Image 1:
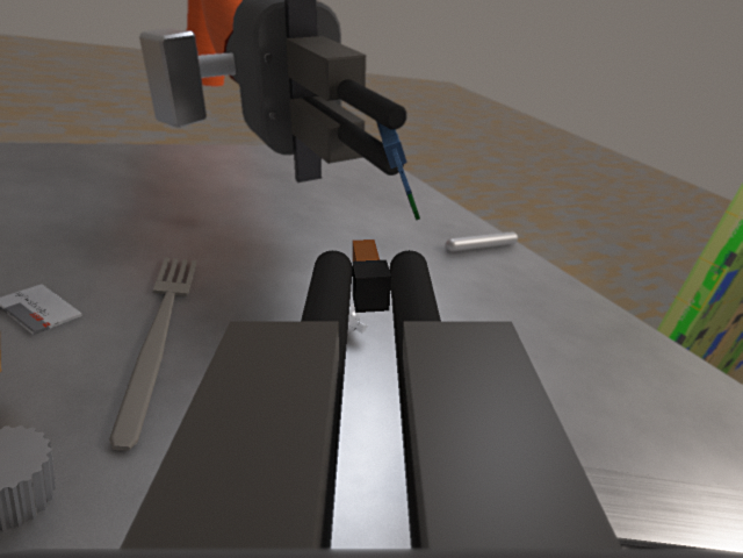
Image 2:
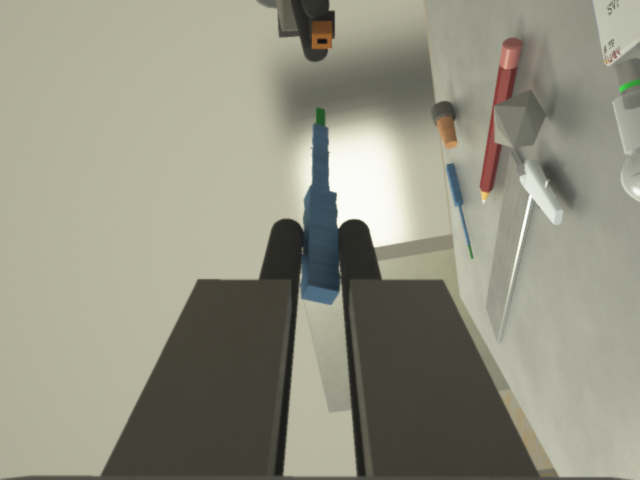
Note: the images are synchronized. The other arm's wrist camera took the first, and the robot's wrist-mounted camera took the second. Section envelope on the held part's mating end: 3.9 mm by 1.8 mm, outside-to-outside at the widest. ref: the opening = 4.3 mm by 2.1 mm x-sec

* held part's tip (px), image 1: (416, 215)
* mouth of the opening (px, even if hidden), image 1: (363, 251)
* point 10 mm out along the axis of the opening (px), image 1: (359, 236)
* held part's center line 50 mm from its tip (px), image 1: (398, 162)
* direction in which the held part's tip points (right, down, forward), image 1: [0.09, 0.56, -0.83]
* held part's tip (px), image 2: (320, 109)
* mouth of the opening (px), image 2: (322, 41)
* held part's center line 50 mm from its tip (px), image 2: (320, 182)
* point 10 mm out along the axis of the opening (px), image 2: (322, 50)
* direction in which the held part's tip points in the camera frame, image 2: [0.00, -0.73, 0.68]
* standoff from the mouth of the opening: 21.7 mm
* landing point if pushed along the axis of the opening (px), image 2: (320, 86)
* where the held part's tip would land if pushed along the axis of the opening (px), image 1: (430, 246)

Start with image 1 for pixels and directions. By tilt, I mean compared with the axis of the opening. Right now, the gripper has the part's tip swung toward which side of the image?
Left

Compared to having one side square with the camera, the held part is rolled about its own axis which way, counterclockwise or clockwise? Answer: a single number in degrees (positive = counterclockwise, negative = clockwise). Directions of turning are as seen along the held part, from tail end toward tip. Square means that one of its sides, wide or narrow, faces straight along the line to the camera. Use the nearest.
+1

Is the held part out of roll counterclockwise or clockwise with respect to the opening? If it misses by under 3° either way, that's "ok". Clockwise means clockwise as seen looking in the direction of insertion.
clockwise

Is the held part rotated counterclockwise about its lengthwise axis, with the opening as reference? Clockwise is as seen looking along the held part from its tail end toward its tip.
no

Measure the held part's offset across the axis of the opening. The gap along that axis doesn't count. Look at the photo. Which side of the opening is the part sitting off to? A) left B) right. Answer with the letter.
B

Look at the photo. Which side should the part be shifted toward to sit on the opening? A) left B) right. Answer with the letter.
A

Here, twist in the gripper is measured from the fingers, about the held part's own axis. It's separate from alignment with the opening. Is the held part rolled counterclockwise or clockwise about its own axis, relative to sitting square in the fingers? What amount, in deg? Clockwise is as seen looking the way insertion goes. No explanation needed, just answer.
clockwise, 20°

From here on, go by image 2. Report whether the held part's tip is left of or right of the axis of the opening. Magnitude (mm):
left, 0.6 mm
